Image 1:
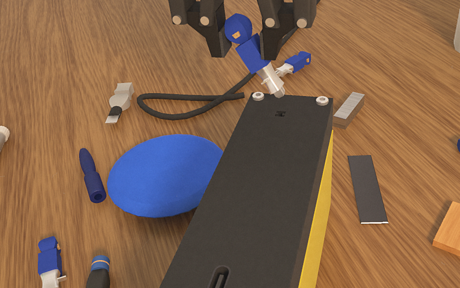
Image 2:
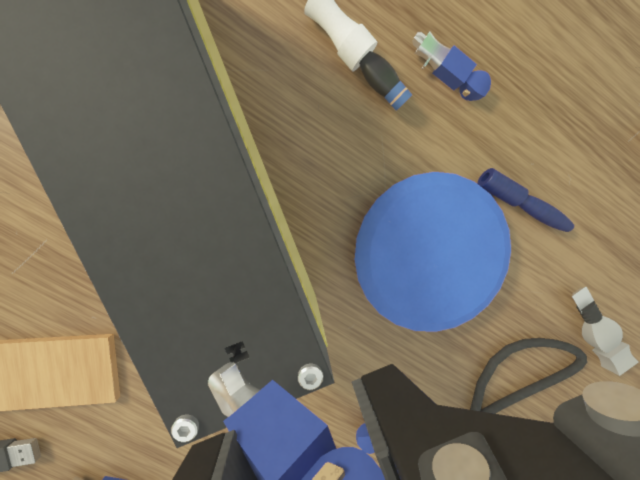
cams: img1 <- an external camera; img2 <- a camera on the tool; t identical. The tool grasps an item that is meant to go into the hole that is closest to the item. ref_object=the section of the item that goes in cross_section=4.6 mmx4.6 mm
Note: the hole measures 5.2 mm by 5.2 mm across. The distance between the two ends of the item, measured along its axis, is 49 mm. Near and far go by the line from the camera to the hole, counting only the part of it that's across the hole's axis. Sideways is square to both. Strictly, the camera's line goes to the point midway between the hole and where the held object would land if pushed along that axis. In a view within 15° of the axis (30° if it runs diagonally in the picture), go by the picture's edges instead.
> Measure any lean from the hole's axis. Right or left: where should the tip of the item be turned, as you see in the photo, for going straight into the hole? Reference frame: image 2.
right
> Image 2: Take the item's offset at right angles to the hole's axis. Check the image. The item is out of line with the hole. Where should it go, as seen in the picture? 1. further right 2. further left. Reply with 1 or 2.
1
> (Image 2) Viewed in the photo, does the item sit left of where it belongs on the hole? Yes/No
Yes
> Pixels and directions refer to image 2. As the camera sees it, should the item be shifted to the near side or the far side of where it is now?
the near side
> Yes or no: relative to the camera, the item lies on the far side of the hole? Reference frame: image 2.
Yes
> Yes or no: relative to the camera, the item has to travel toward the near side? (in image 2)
Yes
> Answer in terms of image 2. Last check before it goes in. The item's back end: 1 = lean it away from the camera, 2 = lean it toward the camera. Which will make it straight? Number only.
1
